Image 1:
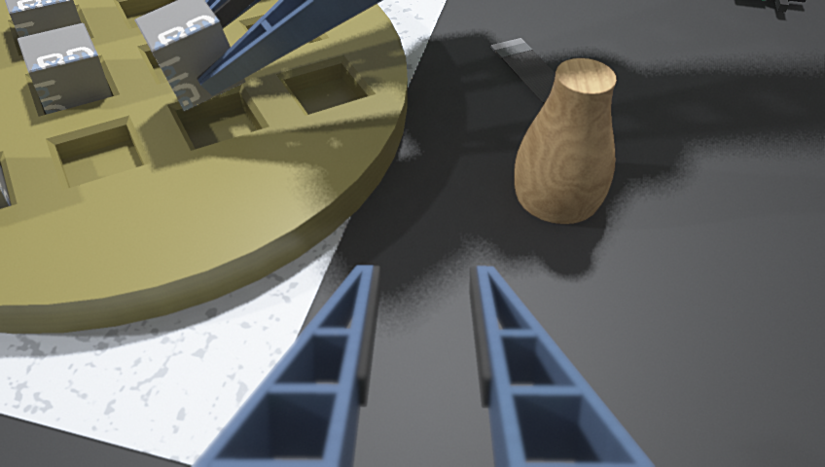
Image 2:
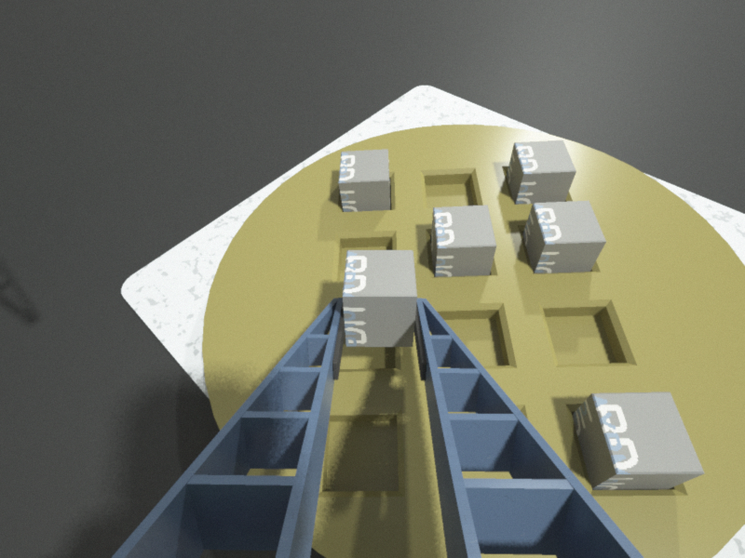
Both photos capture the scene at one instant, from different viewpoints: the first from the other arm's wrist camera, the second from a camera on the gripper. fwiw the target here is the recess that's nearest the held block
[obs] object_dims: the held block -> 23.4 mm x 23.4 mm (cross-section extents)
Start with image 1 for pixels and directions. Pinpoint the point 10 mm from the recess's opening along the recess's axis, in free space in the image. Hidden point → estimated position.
x=212, y=92
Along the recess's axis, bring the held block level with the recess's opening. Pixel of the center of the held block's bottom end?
x=211, y=104
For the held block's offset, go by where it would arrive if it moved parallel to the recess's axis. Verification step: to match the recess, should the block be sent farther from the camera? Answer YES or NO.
NO
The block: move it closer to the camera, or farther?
Closer
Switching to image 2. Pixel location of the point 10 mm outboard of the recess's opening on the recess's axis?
x=360, y=324
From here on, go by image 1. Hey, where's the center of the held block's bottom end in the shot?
x=205, y=80
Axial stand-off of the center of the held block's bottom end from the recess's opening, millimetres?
10.6 mm
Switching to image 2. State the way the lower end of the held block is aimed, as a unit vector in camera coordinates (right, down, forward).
[0.01, 0.74, 0.67]
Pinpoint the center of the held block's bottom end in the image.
x=379, y=322
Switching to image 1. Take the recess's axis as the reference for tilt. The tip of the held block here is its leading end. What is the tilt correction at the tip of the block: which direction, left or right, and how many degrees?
Left, 12°
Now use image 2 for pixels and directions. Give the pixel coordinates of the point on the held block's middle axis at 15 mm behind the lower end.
x=379, y=294
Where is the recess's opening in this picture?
x=363, y=337
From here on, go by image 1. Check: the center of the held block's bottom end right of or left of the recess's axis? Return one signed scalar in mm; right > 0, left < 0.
-1.5
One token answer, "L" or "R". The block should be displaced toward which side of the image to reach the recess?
R
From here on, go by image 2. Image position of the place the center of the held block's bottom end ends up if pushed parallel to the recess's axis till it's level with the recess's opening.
x=381, y=336
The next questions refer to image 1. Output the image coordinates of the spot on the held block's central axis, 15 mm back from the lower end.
x=188, y=46
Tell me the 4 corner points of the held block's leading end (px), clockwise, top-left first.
x=168, y=79, x=224, y=53, x=244, y=82, x=185, y=110
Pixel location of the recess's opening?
x=217, y=115
